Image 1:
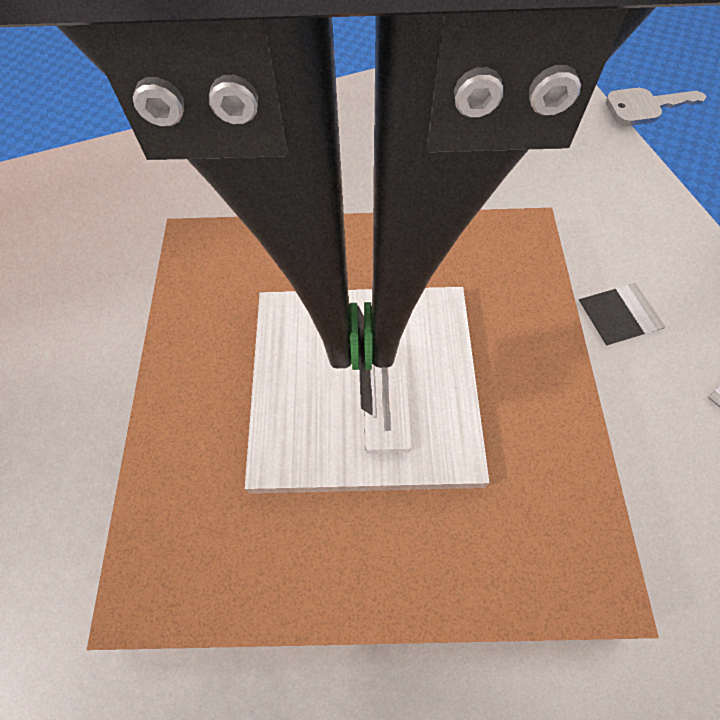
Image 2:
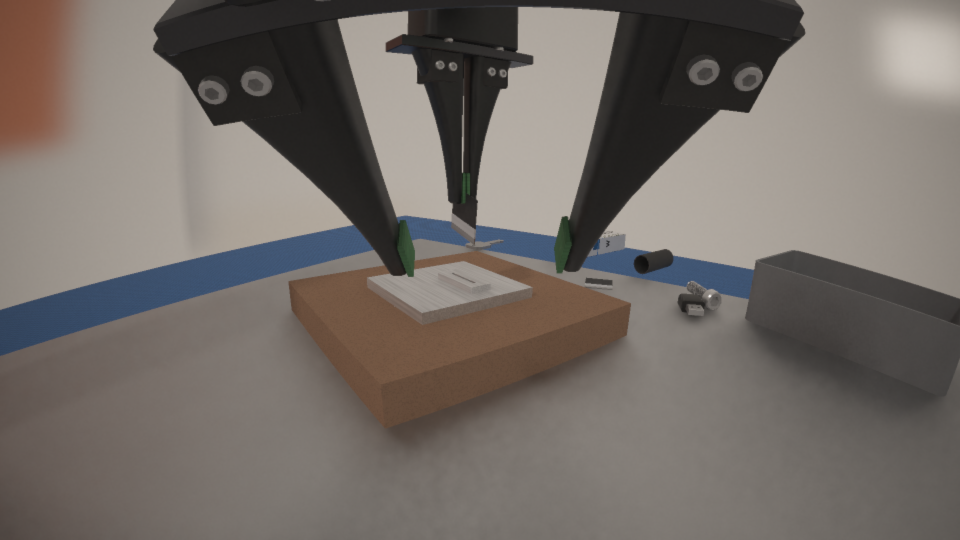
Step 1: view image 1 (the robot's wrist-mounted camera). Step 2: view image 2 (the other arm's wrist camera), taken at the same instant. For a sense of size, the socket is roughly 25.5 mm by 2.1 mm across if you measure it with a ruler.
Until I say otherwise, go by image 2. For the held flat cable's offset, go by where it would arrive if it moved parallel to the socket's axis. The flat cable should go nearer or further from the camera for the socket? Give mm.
Further, 7.4 mm.
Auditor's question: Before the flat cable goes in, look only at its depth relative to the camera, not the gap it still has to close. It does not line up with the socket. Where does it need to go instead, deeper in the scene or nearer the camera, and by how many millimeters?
Deeper in the scene, 7.4 mm
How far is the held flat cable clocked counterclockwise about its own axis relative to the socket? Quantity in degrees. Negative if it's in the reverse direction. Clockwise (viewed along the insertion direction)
0
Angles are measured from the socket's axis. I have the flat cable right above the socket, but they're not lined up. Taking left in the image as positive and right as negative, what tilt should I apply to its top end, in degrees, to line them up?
2°
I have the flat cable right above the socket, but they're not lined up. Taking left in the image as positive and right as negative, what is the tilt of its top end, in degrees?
-2°
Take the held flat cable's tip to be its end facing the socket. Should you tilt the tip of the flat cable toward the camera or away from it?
toward
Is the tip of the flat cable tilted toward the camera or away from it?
away
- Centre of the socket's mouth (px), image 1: (385, 394)
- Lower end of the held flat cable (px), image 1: (373, 375)
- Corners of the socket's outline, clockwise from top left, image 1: (381, 360), (387, 360), (390, 430), (384, 430)
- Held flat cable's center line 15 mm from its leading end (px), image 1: (366, 365)
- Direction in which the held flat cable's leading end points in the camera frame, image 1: [0.15, 0.18, 0.97]
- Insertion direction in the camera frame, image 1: [0.02, 0.44, 0.90]
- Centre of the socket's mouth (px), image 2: (463, 277)
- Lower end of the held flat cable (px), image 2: (462, 235)
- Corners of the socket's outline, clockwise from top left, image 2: (450, 273), (453, 272), (476, 282), (473, 283)
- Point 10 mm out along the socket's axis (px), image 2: (463, 262)
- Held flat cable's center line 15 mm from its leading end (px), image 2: (463, 213)
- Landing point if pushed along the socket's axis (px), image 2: (462, 281)
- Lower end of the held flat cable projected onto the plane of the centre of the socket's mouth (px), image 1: (372, 410)
